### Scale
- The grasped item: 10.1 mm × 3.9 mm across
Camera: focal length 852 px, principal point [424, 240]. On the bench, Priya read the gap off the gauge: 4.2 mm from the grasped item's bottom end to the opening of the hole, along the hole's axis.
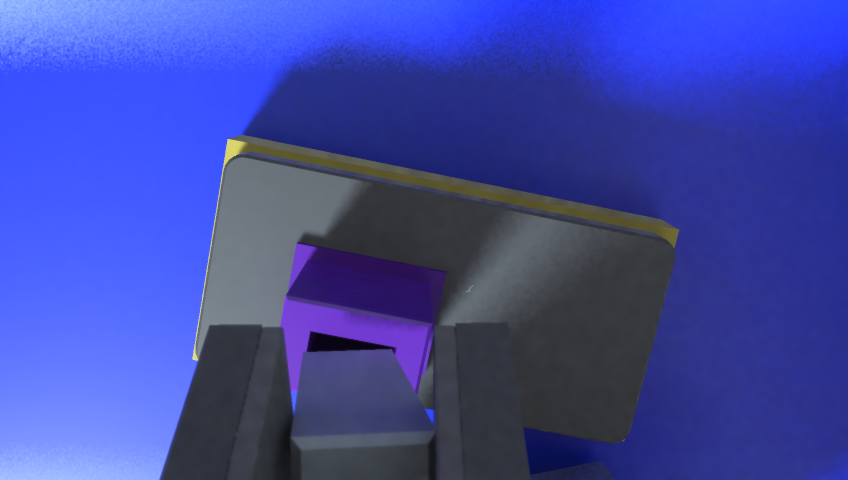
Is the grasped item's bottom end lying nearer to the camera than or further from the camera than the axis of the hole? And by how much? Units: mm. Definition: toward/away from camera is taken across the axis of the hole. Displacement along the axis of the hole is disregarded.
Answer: nearer, 0.2 mm
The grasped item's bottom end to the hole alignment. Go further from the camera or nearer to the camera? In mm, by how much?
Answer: further, 0.2 mm
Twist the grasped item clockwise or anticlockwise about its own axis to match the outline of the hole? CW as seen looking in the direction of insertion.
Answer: clockwise
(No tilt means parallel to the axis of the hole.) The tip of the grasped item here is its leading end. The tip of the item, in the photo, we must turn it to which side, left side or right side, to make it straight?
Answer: right
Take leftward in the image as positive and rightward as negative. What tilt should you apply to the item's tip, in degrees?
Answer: -4°
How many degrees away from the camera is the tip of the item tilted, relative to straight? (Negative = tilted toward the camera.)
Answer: 11°
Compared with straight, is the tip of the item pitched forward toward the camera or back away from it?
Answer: The tip is pitched back away from the camera.
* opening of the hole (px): [350, 356]
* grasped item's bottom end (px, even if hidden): [347, 366]
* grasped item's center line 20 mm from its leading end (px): [354, 403]
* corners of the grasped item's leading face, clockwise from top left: [309, 357], [385, 354], [385, 376], [309, 378]
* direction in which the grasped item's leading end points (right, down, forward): [-0.12, -0.02, 0.99]
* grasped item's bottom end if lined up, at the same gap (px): [347, 368]
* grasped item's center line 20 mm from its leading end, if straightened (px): [330, 438]
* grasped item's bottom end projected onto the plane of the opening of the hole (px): [350, 355]
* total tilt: 11 degrees
